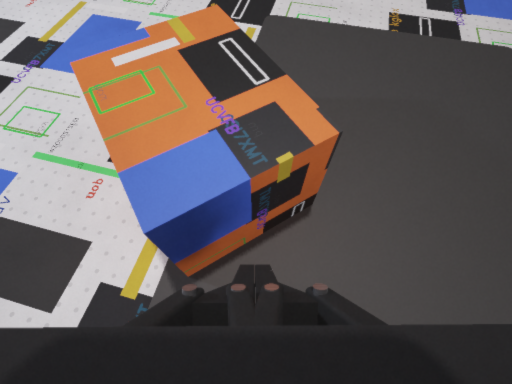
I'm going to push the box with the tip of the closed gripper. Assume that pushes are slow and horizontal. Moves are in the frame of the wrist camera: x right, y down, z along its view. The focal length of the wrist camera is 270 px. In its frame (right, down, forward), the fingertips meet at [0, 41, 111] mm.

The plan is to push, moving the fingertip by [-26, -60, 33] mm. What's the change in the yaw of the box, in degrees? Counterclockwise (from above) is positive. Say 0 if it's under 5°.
0

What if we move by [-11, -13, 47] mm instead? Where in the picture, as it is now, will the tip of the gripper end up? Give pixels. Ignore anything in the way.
[236, 239]

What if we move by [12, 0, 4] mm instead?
[283, 286]
